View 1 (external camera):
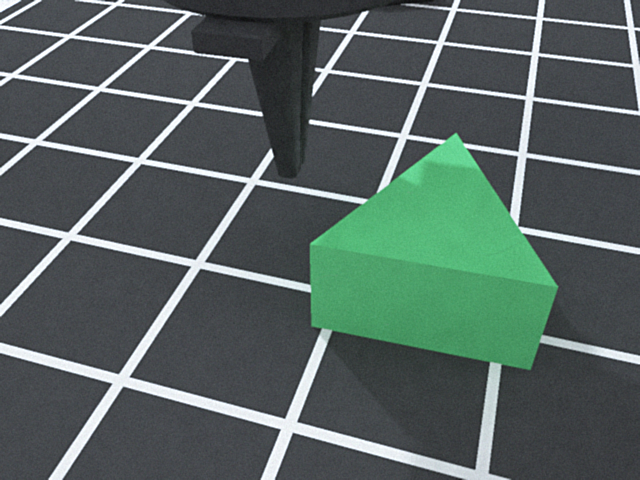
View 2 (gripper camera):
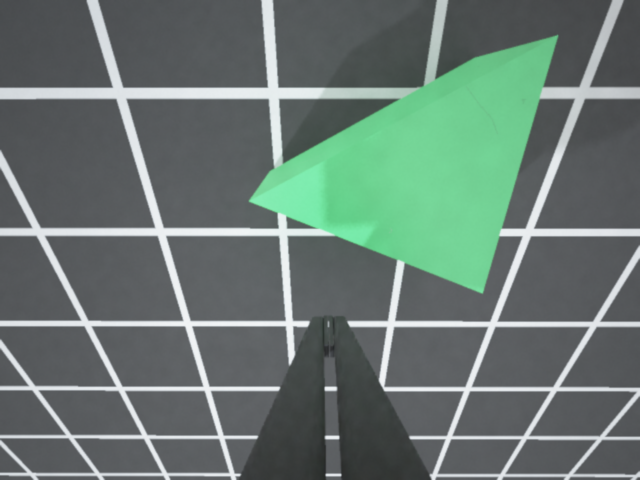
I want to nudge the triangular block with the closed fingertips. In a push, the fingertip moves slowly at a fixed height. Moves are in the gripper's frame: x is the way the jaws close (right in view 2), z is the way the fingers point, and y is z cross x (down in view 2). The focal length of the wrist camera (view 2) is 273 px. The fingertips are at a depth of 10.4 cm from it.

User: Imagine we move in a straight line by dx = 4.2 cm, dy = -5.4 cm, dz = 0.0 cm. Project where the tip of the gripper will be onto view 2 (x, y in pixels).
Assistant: (469, 173)

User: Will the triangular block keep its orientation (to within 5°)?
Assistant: No

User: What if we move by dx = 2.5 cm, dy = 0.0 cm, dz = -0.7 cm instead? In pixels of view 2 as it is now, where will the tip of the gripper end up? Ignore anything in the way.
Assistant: (398, 332)

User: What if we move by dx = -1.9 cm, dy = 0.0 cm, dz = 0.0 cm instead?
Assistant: (279, 322)
